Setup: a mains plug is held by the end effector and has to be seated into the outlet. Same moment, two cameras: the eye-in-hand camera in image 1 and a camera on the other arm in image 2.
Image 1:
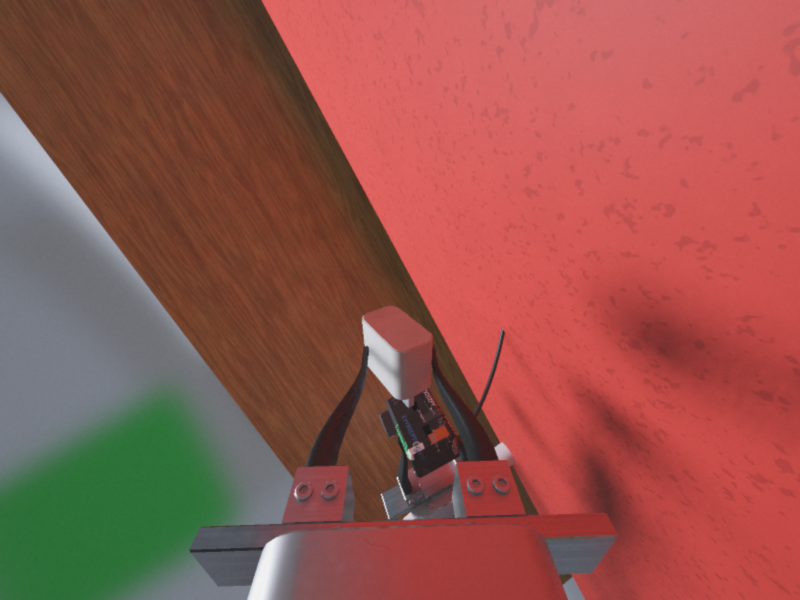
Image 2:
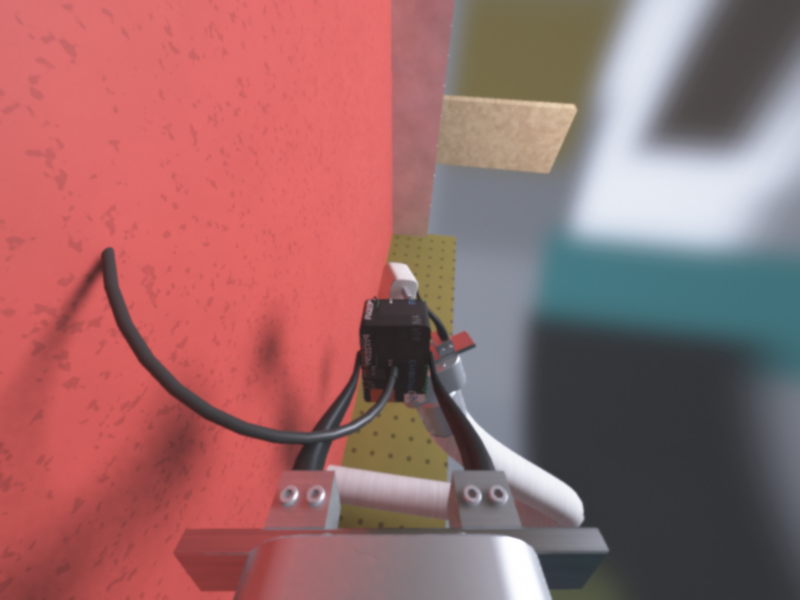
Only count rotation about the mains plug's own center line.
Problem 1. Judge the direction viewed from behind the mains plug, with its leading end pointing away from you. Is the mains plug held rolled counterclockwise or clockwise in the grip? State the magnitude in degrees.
counterclockwise, 32 degrees
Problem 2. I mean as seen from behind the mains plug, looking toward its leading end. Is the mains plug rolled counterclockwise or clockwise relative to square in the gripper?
counterclockwise
